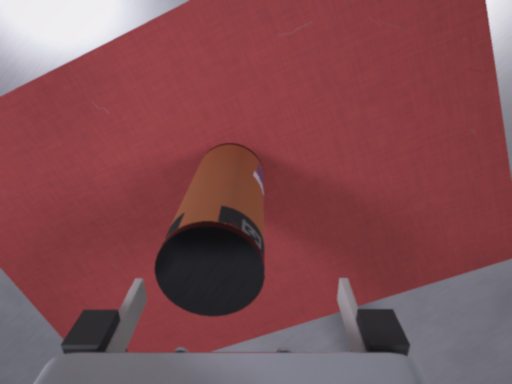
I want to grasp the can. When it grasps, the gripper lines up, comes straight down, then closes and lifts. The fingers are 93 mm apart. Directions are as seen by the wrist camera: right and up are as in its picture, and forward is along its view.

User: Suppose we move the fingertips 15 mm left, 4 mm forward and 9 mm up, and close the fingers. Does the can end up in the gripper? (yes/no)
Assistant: yes
